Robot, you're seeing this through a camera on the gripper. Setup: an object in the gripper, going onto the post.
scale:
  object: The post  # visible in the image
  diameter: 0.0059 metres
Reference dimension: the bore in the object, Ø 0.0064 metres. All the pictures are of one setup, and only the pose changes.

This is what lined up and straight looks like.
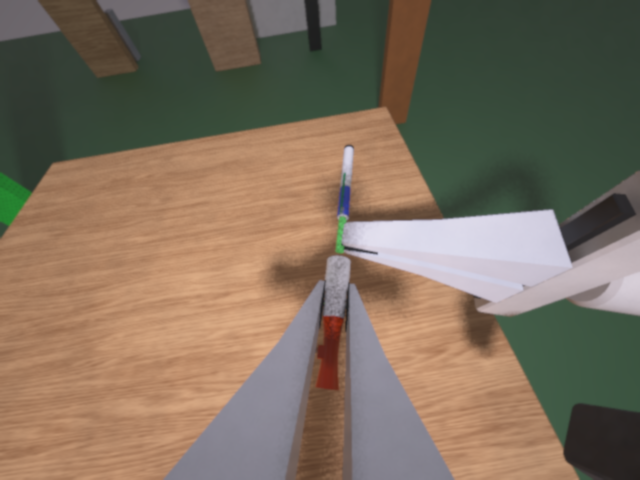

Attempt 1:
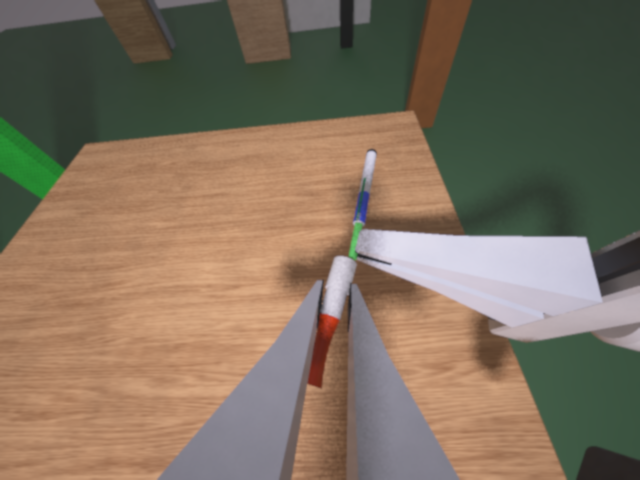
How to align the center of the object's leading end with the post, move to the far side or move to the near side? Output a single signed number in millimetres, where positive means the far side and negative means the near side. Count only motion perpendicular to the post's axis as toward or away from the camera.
-0.2
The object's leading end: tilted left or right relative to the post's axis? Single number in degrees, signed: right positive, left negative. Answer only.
+4
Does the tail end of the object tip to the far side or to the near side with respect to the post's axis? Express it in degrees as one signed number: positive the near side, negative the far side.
0
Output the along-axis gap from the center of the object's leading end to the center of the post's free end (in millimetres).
3.4

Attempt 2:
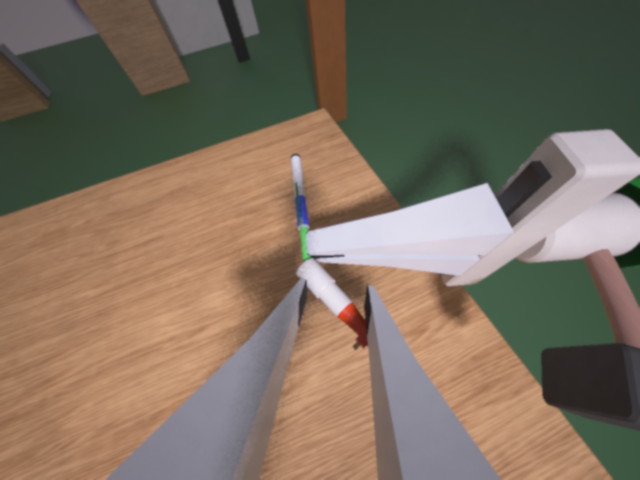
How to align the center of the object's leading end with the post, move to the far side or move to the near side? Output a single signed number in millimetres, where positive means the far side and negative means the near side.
+1.9
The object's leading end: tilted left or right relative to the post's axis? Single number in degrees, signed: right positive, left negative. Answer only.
-34
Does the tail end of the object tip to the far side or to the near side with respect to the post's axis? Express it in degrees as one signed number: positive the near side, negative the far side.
+2
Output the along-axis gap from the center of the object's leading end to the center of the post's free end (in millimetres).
4.5

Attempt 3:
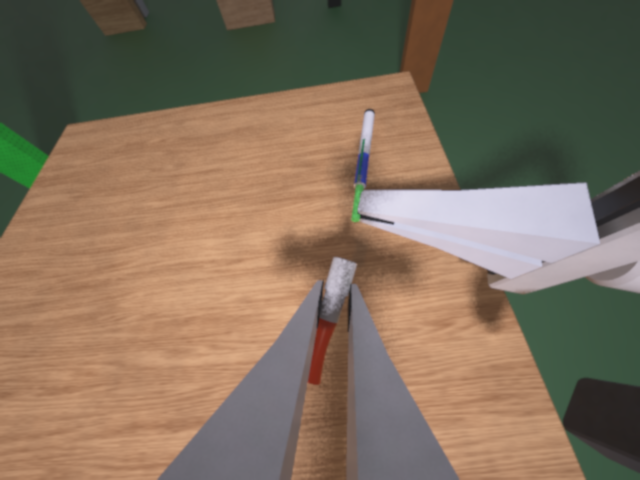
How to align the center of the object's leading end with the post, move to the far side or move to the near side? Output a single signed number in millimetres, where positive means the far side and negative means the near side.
-2.2
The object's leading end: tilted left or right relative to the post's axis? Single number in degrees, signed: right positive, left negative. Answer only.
+8
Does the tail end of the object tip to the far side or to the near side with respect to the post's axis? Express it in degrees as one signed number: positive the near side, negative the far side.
-15
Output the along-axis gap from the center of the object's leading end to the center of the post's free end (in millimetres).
30.8

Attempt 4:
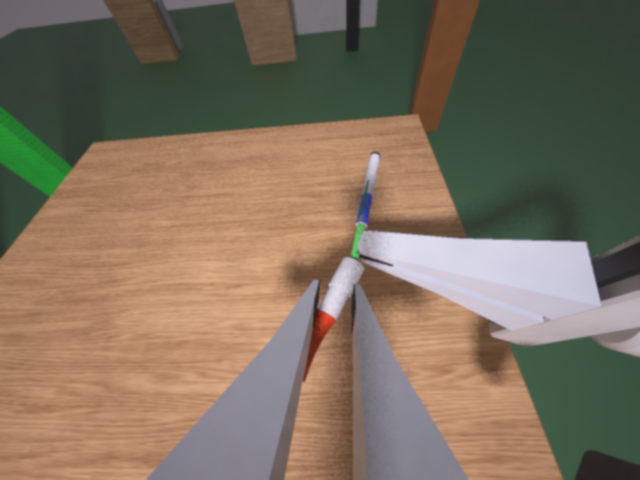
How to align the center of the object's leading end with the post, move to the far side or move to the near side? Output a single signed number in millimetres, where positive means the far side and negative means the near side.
+2.0
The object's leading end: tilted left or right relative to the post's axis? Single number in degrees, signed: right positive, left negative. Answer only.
+15
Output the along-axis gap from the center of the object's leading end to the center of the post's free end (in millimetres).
5.0

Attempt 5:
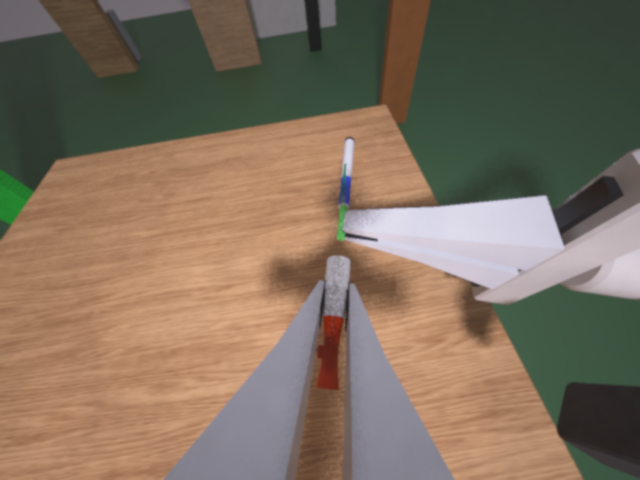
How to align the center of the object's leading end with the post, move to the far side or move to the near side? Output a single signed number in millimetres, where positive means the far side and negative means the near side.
0.0
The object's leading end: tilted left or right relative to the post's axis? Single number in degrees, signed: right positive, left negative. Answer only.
0
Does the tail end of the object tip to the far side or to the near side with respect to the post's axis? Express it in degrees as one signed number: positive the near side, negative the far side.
0
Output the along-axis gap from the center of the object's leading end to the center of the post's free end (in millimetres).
18.3

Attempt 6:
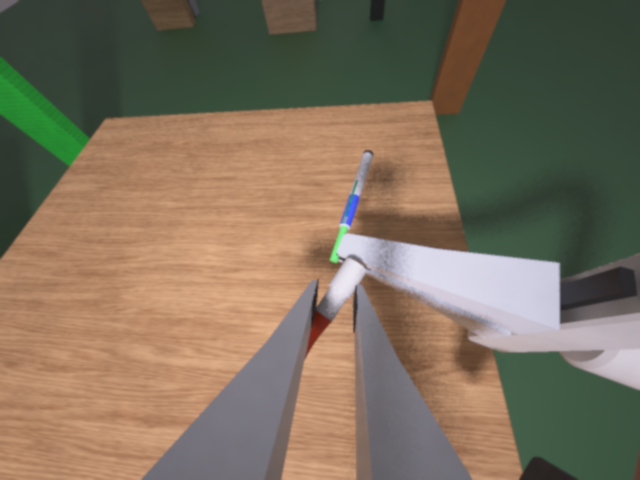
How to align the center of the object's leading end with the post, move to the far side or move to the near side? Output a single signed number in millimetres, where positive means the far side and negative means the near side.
+12.8
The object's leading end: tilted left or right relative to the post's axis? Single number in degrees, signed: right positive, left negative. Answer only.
+16
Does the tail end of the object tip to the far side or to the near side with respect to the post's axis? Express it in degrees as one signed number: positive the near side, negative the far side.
-8
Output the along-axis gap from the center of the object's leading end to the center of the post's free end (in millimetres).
2.6

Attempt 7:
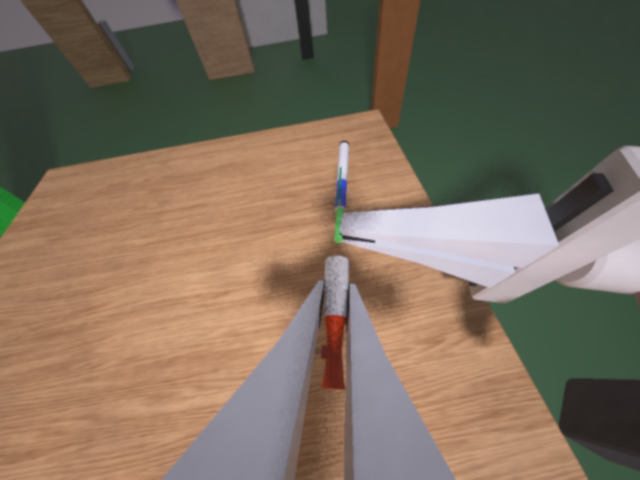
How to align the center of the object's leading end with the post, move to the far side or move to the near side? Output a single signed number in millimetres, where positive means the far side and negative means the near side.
-0.1
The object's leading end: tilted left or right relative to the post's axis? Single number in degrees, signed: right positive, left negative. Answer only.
-2
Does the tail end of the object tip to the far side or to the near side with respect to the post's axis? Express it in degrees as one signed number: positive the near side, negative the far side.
+1
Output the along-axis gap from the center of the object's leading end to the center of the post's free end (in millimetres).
16.6
